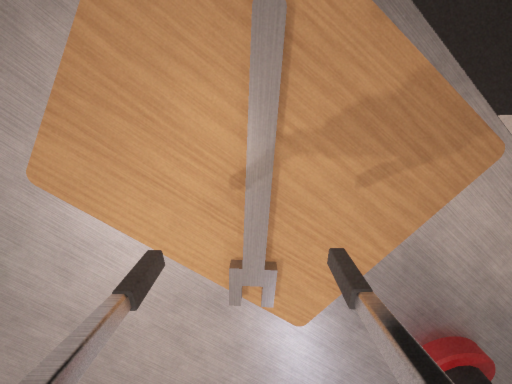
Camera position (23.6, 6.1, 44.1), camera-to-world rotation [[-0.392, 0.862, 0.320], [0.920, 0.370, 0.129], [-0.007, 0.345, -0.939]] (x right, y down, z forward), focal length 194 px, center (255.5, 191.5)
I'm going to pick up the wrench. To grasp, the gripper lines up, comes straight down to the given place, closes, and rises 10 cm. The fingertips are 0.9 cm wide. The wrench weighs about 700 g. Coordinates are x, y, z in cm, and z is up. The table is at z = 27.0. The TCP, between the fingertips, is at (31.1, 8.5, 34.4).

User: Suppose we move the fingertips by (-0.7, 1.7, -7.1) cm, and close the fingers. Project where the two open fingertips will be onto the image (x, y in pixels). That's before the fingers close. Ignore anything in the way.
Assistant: (216, 208) and (321, 207)

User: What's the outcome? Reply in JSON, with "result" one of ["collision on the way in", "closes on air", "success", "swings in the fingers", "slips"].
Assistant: {"result": "success"}
